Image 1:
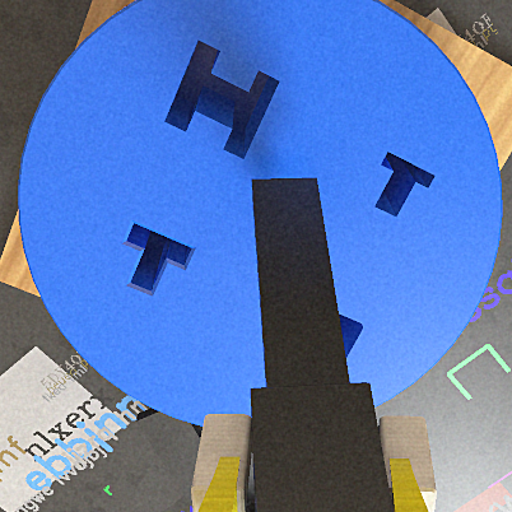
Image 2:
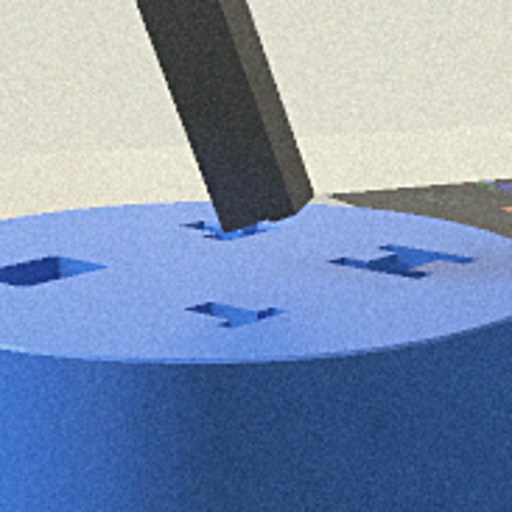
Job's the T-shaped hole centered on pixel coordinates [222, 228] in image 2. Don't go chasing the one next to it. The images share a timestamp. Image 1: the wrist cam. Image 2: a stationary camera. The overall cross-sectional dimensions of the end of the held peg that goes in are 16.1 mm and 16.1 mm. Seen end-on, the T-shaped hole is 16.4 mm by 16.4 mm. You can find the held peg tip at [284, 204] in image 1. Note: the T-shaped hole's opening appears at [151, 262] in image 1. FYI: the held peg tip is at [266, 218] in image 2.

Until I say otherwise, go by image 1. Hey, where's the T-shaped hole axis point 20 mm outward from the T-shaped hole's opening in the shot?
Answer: [142, 292]
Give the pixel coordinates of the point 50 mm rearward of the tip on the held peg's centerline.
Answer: [300, 349]
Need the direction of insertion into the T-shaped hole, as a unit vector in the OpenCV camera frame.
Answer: [-0.09, -0.46, 0.88]
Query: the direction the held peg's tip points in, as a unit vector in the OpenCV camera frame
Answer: [-0.12, -0.74, 0.67]
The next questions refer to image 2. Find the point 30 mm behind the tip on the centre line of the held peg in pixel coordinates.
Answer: [207, 57]
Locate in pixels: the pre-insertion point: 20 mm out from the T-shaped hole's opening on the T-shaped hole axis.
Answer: [220, 132]
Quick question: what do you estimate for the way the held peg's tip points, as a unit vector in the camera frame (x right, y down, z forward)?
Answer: [0.33, 0.88, 0.34]
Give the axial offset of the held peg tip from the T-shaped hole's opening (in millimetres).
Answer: 10 mm
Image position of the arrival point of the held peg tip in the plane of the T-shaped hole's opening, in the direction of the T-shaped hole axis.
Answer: [267, 271]
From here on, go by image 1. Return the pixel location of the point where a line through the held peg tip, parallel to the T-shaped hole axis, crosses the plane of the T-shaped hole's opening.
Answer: [283, 193]
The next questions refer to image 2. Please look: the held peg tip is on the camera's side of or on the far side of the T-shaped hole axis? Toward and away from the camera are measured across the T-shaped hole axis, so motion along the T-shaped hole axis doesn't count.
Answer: Camera's side
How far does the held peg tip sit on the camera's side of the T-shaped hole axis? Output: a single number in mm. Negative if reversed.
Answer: 39
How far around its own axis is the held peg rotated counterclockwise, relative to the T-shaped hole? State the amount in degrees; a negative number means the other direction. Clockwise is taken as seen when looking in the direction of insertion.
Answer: 26
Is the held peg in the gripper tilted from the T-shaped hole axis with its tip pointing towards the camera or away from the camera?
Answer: Towards
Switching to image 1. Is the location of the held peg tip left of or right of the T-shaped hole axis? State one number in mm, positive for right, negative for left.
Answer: 32
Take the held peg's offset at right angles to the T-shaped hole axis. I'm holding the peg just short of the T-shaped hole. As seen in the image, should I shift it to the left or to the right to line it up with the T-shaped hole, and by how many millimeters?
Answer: To the left, 32 mm
